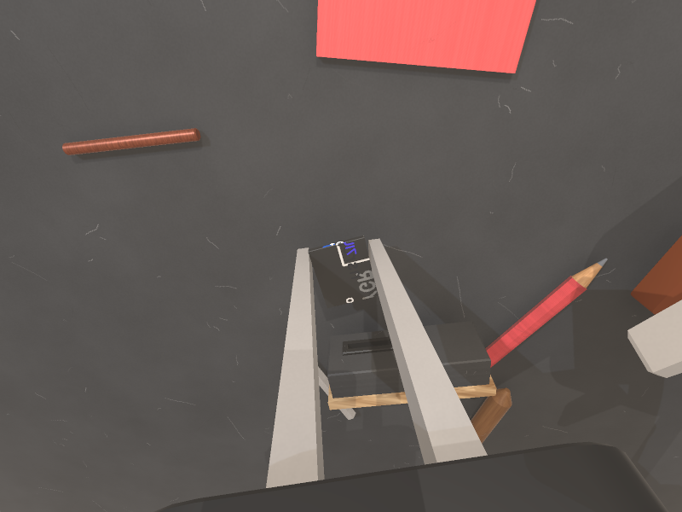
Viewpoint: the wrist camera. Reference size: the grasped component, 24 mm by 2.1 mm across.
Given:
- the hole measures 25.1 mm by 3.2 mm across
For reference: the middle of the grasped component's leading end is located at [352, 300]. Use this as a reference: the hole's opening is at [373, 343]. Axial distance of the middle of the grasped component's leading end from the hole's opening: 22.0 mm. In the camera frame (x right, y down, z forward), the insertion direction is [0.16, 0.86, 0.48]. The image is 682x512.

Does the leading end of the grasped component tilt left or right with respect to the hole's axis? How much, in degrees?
4° right

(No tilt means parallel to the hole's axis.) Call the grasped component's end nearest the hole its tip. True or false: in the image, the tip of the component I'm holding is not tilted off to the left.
True

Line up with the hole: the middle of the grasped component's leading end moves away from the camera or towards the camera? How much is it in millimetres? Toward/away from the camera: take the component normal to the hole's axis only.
6 mm towards
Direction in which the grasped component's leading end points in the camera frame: [0.23, 0.81, 0.53]

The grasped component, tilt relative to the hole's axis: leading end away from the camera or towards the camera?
Away
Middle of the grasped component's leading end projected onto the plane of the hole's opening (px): [358, 336]

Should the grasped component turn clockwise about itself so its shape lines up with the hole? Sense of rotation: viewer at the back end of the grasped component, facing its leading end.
Yes

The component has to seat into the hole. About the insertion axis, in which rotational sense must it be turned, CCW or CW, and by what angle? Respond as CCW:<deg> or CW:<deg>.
CW:6
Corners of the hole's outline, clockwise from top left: [347, 344], [399, 338], [400, 343], [347, 348]
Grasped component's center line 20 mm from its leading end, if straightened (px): [345, 264]
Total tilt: 6°
